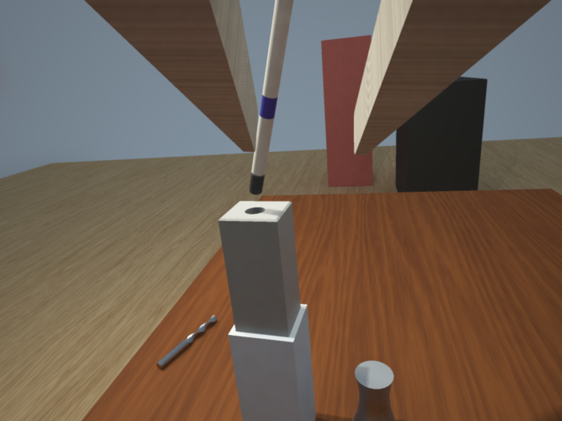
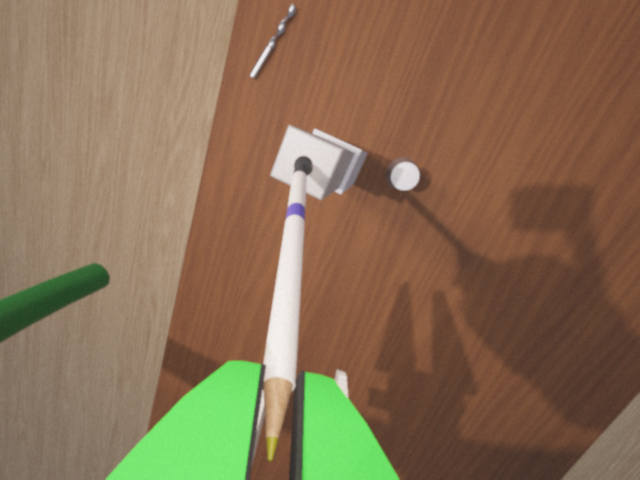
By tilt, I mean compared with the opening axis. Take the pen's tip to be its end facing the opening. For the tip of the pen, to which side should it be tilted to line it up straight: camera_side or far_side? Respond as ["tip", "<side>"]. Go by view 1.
["tip", "camera_side"]

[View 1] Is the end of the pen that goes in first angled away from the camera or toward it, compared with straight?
away

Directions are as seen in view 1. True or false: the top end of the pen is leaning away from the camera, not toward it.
False

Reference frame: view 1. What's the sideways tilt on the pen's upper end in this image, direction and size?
Right, 12°

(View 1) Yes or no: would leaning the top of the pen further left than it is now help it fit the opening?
yes

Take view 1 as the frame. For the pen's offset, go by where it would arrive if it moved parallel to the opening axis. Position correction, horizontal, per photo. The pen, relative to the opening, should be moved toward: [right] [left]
Left
